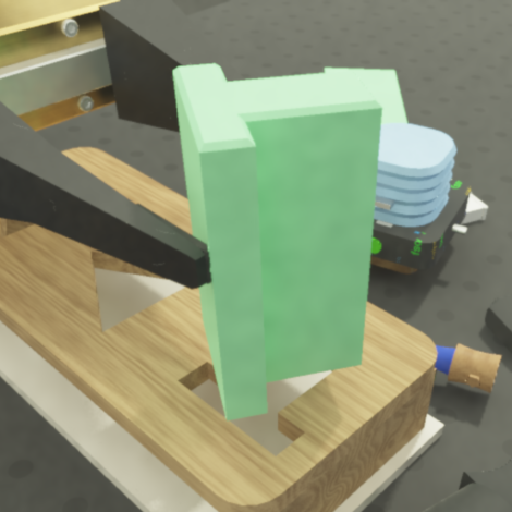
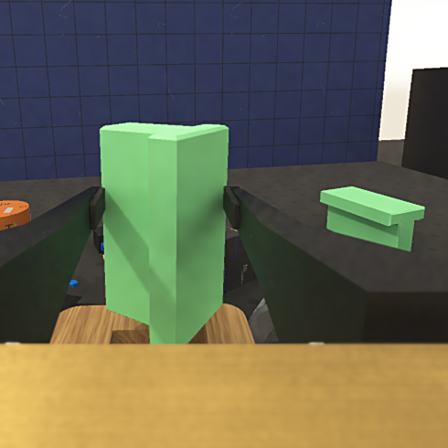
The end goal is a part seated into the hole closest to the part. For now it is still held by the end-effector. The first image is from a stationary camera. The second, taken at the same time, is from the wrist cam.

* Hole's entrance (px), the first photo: (275, 379)
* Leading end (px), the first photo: (284, 358)
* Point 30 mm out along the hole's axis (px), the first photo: (274, 298)
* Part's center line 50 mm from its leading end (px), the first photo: (281, 201)
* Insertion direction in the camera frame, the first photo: [-0.04, 0.76, 0.65]
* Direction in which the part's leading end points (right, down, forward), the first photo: [-0.02, 0.75, 0.66]
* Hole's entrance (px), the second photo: (158, 343)
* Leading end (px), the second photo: (158, 314)
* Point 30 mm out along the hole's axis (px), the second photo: (156, 275)
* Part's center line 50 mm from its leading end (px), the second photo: (157, 195)
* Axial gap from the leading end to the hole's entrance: 11 mm
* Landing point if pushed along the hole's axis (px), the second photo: (158, 338)
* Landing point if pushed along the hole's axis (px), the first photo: (284, 385)

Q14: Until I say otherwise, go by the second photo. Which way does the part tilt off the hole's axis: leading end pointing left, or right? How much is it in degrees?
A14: Left, 1°

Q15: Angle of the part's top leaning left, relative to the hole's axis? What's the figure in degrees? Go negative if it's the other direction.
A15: -1

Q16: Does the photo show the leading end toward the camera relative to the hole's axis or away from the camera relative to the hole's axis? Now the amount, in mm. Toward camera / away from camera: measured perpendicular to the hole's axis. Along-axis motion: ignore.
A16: Away, 3 mm

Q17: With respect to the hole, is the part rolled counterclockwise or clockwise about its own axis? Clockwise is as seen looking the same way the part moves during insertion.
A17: Clockwise

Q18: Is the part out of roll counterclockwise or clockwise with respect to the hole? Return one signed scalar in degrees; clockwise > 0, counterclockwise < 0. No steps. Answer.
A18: 32

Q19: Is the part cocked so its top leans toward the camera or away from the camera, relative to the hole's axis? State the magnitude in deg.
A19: 0°

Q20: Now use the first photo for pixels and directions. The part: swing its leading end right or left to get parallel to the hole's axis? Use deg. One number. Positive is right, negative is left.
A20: -1
